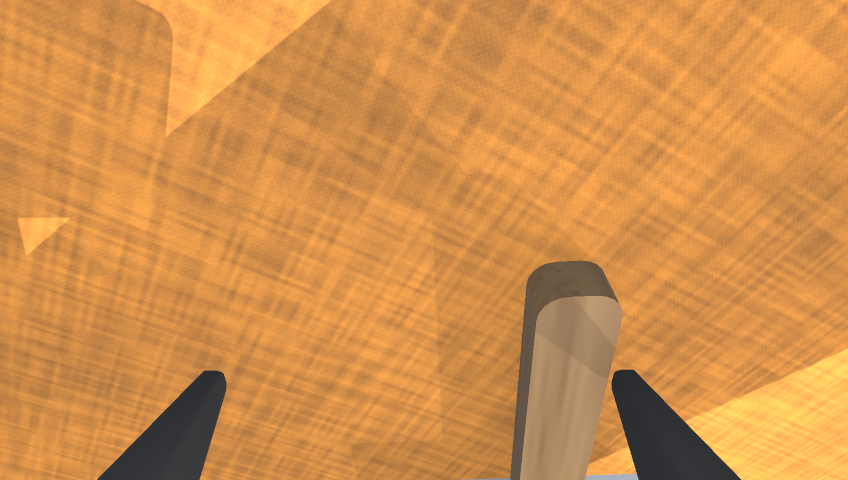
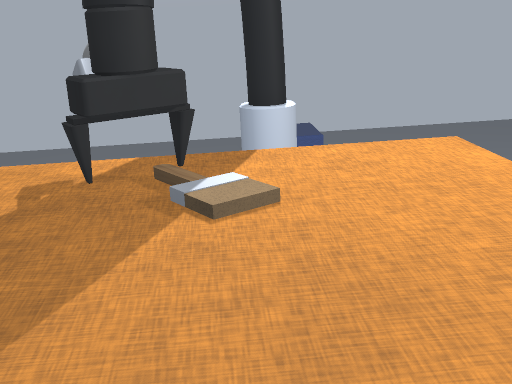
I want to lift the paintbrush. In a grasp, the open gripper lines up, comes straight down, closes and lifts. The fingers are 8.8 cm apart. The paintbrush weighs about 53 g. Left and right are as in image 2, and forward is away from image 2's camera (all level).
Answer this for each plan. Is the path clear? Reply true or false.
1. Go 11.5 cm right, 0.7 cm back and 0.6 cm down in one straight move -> false
